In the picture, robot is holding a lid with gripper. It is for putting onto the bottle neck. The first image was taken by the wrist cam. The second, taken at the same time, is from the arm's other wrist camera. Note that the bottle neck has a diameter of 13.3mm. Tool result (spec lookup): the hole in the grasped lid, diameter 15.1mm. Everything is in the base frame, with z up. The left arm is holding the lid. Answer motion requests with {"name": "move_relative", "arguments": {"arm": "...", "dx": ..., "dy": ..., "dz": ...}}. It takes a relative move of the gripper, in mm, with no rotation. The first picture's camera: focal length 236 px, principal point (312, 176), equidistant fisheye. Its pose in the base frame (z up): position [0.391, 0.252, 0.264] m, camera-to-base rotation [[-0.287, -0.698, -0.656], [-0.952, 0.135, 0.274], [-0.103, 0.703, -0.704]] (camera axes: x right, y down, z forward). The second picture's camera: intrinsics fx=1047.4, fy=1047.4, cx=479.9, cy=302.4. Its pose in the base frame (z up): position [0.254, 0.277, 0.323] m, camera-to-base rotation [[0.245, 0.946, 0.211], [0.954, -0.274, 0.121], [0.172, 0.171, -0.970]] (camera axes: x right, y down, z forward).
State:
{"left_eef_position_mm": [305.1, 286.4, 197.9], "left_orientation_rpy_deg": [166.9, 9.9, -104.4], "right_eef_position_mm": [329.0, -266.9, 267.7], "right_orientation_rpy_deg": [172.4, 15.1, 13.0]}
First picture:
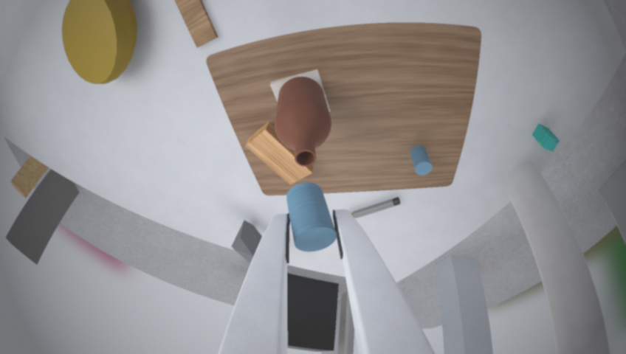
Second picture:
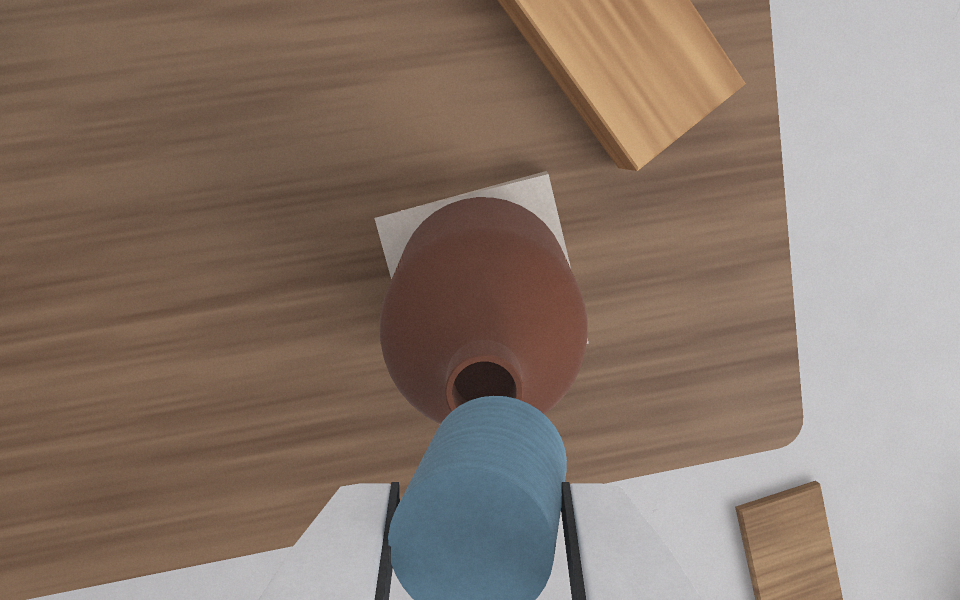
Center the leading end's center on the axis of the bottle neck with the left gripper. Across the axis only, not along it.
{"name": "move_relative", "arguments": {"arm": "left", "dx": -0.5, "dy": -1.7, "dz": -0.3}}

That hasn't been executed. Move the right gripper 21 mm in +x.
{"name": "move_relative", "arguments": {"arm": "right", "dx": 21.0, "dy": 0.0, "dz": 0.0}}
